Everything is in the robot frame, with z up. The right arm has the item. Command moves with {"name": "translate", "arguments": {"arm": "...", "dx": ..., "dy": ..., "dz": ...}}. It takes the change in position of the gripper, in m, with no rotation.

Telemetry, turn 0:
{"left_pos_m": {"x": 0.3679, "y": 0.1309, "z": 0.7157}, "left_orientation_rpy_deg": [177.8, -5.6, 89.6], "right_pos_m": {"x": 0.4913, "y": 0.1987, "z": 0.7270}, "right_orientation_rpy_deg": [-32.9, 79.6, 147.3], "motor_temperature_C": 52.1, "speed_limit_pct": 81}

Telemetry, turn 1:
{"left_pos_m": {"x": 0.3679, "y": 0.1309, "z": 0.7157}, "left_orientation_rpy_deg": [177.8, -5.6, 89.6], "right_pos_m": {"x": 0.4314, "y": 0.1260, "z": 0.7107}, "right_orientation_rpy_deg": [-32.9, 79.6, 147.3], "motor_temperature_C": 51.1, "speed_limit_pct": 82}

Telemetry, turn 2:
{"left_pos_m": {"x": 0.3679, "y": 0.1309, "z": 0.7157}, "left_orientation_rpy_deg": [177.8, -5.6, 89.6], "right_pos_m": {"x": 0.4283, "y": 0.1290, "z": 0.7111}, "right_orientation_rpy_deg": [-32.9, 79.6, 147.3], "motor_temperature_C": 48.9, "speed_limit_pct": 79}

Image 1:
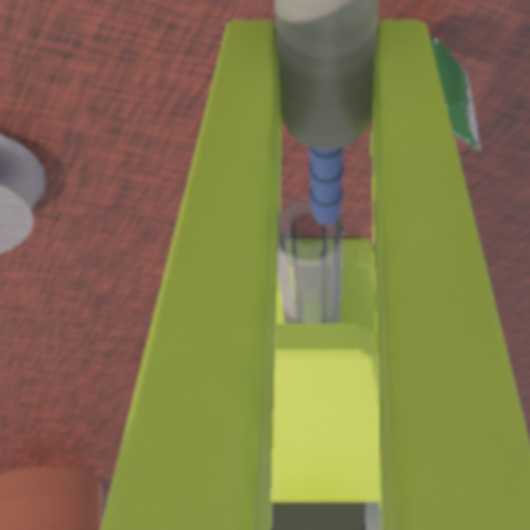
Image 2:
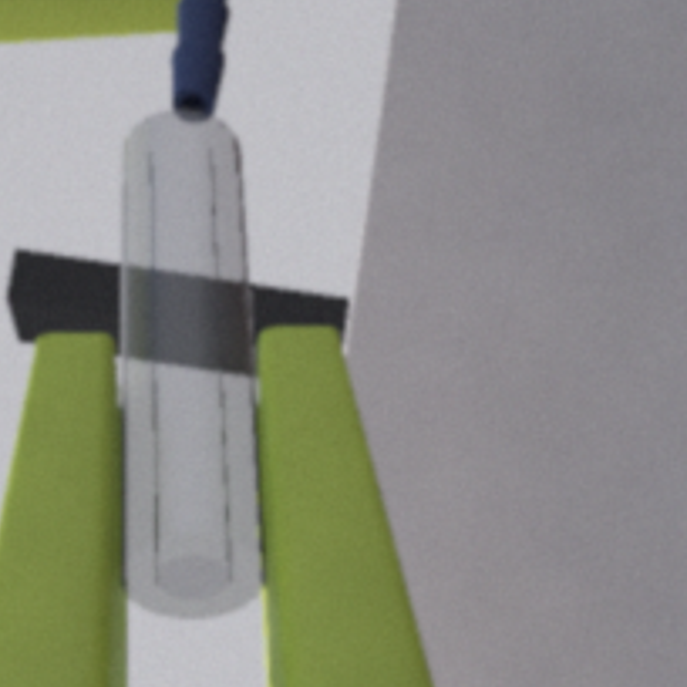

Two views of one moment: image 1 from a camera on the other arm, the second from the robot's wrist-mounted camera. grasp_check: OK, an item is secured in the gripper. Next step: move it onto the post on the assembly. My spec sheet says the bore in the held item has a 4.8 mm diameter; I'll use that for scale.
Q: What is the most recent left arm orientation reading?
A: [177.8, -5.6, 89.6]
